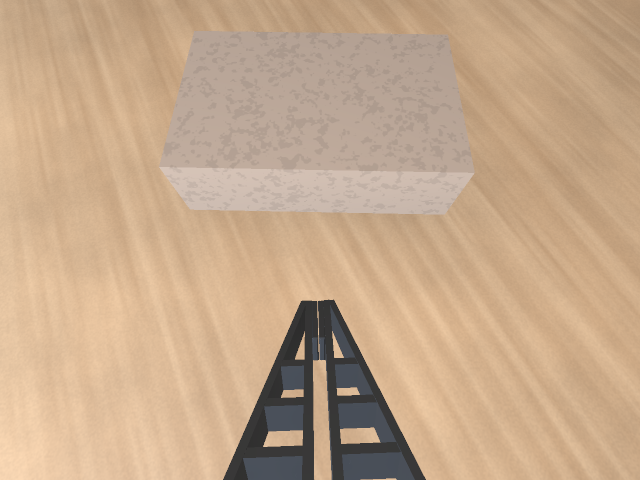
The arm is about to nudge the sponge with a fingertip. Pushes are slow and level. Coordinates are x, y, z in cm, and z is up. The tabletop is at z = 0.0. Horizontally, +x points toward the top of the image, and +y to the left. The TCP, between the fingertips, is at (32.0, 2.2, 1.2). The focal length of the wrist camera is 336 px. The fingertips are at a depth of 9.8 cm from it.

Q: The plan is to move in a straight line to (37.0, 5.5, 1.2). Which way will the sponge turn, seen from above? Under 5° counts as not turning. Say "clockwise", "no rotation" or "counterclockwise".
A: clockwise

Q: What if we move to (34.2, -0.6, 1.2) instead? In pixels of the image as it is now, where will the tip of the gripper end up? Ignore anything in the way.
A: (405, 241)

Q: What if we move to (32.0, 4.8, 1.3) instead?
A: (226, 309)

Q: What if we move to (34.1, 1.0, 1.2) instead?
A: (356, 244)

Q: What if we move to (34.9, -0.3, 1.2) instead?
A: (393, 220)
